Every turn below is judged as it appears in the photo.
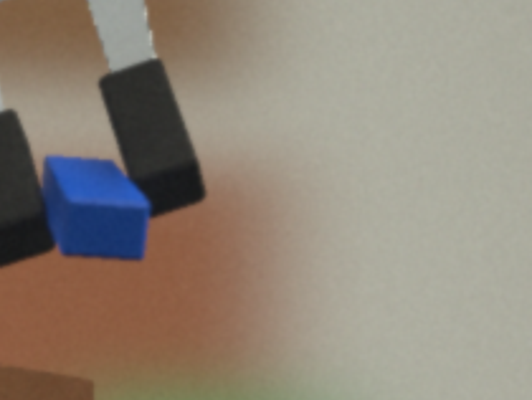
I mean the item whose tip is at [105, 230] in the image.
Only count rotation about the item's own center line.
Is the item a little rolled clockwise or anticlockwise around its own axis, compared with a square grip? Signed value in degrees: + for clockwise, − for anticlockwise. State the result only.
24
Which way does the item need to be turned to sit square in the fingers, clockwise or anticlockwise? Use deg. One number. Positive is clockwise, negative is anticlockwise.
-24
